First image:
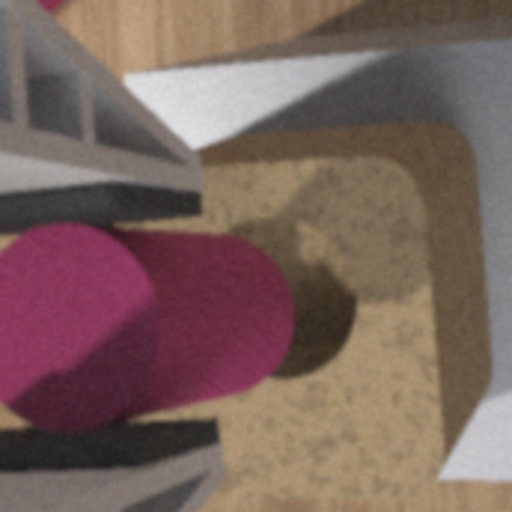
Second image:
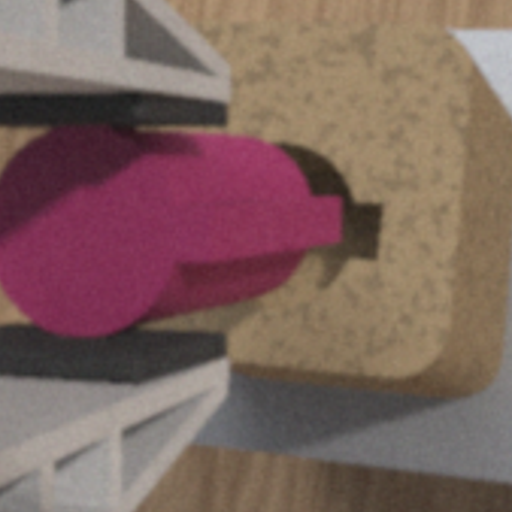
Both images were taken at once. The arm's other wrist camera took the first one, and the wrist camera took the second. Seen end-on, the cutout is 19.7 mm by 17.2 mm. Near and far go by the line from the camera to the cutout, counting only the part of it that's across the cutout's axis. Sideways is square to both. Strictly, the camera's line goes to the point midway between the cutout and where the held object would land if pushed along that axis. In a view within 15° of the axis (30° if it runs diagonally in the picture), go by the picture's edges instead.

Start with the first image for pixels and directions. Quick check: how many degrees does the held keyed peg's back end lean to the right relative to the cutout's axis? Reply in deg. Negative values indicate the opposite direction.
-1
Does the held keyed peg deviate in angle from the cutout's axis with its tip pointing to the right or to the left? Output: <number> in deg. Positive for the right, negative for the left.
1
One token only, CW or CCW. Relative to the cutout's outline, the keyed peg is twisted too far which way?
CCW
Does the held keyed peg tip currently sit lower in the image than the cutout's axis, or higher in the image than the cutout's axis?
Higher
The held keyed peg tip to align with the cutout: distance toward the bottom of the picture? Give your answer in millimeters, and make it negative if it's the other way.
1.7
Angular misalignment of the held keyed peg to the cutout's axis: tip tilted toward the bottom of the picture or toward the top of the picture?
Down
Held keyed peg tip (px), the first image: (215, 315)
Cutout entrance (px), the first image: (275, 298)
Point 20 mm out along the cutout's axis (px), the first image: (211, 347)
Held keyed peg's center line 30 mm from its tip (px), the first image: (78, 326)
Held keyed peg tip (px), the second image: (234, 217)
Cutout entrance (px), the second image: (275, 224)
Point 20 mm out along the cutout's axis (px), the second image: (207, 187)
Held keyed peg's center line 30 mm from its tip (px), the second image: (94, 229)
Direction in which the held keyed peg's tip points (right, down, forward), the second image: [0.36, 0.01, 0.93]
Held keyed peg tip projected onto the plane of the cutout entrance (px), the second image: (283, 243)
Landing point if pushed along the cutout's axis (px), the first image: (264, 281)
